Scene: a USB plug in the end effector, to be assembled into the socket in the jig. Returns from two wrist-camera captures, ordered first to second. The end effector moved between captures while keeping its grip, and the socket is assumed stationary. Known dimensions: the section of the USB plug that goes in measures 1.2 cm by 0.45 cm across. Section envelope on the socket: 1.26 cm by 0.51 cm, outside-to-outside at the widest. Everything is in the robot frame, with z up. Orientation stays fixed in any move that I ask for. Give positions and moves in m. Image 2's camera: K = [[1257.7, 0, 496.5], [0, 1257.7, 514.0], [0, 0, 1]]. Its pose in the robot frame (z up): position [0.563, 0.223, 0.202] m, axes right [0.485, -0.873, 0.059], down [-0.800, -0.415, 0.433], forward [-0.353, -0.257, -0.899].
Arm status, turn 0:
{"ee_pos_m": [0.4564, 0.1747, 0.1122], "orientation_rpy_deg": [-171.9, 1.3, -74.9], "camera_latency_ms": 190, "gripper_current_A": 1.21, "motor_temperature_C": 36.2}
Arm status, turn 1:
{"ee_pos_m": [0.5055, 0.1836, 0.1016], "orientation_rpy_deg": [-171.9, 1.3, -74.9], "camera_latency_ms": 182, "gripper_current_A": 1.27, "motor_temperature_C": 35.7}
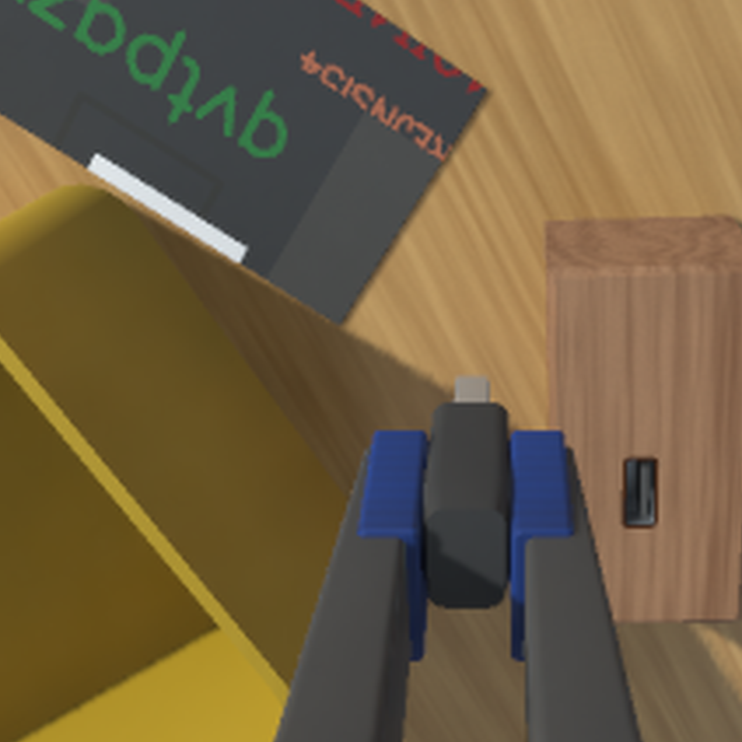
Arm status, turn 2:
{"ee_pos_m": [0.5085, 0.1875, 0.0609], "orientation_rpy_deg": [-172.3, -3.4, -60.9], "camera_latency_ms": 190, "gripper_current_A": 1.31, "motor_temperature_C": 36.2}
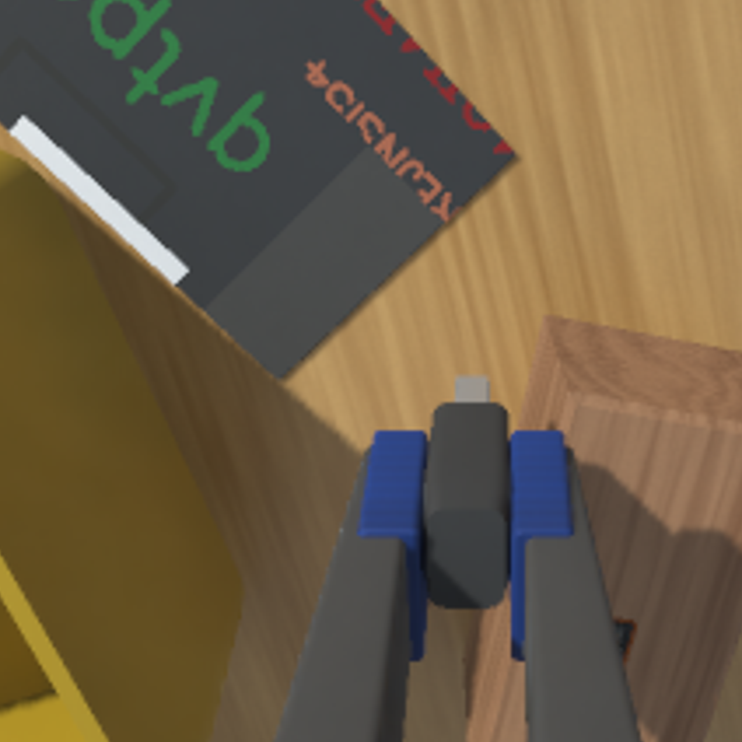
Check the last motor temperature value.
36.2 C
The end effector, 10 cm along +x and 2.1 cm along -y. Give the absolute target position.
[0.6085, 0.1665, 0.0609]
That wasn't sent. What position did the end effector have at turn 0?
[0.4564, 0.1747, 0.1122]
